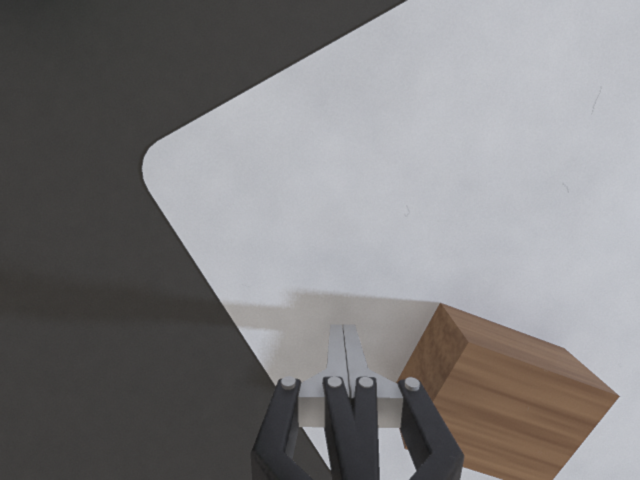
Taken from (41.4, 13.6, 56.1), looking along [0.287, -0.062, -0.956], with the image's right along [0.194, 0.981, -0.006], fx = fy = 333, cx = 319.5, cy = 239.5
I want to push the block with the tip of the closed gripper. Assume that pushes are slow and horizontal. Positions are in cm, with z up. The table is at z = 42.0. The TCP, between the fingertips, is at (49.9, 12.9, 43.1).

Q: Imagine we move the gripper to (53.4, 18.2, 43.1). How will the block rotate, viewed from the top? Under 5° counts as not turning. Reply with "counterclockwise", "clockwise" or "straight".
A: straight
